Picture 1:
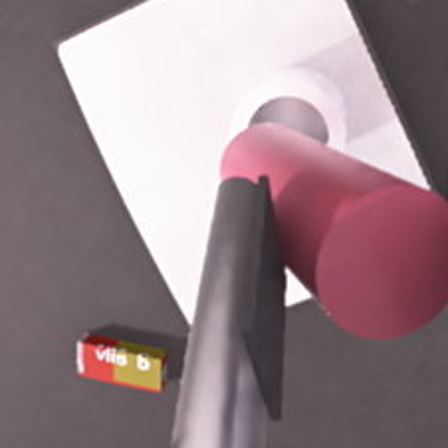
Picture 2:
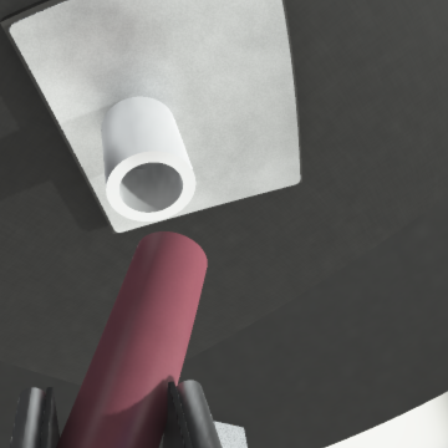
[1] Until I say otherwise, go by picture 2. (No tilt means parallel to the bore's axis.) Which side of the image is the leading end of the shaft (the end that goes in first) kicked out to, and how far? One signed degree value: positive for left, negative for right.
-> -21°
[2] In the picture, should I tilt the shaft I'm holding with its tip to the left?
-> Yes
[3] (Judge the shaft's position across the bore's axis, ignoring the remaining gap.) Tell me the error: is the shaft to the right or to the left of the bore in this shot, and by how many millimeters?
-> To the right, 1.9 millimeters
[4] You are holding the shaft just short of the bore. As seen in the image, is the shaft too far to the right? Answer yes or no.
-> Yes
